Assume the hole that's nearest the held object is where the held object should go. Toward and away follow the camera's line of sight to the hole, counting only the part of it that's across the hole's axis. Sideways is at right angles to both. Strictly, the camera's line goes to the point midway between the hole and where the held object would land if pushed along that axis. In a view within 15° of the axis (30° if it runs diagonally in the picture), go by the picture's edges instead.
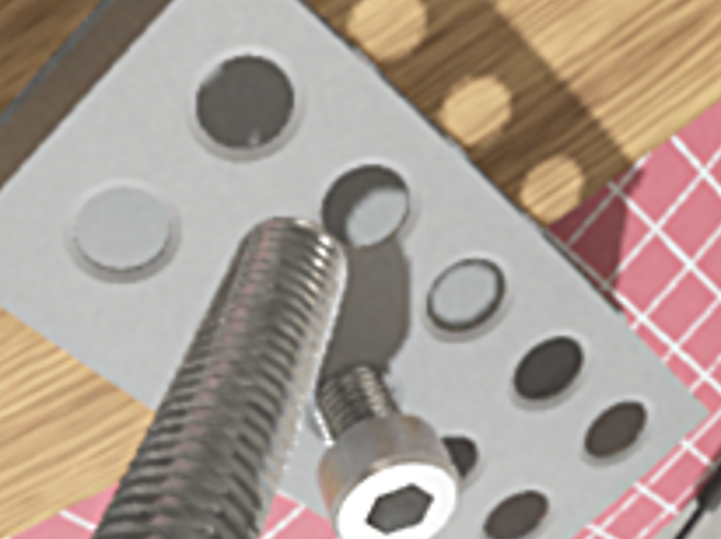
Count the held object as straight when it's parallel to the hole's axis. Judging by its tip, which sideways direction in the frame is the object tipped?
Right

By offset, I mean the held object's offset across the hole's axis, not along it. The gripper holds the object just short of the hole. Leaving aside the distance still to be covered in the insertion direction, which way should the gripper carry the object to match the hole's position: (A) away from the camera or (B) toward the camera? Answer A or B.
B

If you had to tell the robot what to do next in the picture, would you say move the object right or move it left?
I'd say move it right.

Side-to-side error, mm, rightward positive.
-3.7 mm
